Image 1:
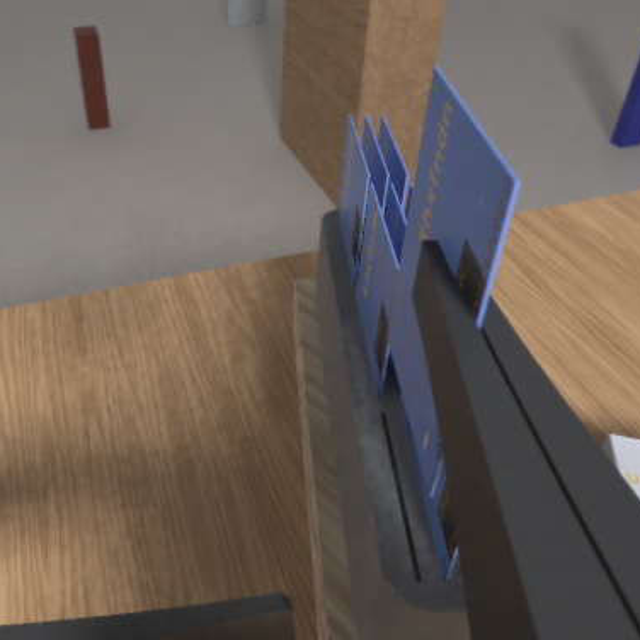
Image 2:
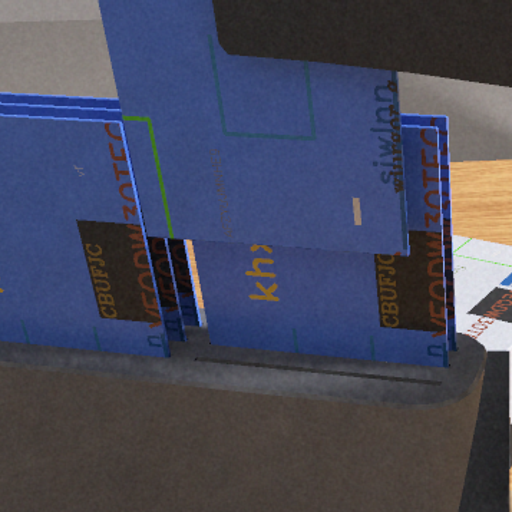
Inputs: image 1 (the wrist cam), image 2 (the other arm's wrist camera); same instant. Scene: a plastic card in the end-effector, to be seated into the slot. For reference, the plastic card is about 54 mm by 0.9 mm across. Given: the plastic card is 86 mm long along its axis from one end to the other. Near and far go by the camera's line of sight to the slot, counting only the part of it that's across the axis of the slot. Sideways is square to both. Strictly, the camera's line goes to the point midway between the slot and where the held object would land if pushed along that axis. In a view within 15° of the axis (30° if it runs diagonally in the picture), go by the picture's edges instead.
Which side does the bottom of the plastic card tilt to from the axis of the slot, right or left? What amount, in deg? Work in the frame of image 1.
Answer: 0°
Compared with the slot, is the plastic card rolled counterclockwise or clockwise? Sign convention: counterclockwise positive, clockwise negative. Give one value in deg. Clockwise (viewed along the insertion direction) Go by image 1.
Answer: 1
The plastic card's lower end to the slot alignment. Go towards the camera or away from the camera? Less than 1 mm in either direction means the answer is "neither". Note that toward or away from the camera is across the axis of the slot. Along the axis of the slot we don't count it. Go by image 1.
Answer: towards
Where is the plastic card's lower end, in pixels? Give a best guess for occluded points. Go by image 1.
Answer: (407, 407)
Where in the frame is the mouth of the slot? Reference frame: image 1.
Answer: (398, 486)
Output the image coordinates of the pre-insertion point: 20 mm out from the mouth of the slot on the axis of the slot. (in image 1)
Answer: (408, 442)
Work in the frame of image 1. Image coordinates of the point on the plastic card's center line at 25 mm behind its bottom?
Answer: (421, 340)
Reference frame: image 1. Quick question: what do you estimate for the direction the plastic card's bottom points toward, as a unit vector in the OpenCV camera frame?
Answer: [0.00, 0.83, 0.56]
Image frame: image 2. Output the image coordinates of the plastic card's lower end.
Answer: (275, 245)
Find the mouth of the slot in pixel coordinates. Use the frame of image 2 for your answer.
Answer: (315, 370)
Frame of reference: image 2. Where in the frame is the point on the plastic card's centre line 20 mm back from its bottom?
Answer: (262, 146)
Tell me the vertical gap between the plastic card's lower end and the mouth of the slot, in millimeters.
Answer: 28.6
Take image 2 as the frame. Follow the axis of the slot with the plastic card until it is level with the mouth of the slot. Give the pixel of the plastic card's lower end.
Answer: (293, 370)
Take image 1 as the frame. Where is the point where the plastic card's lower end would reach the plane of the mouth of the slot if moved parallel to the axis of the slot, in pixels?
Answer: (393, 473)
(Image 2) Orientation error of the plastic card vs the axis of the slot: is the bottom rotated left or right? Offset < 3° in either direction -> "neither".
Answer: neither
